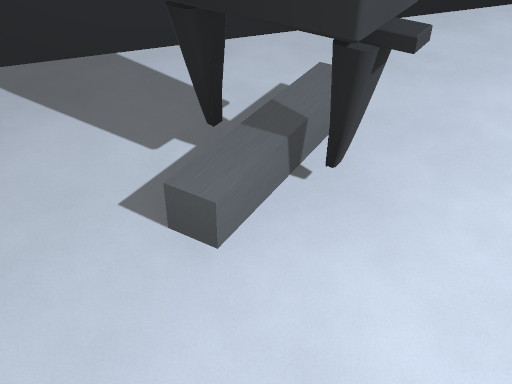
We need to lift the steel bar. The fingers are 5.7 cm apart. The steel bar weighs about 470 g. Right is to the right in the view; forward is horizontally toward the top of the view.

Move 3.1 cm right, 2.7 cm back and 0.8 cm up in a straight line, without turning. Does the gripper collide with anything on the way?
Yes.
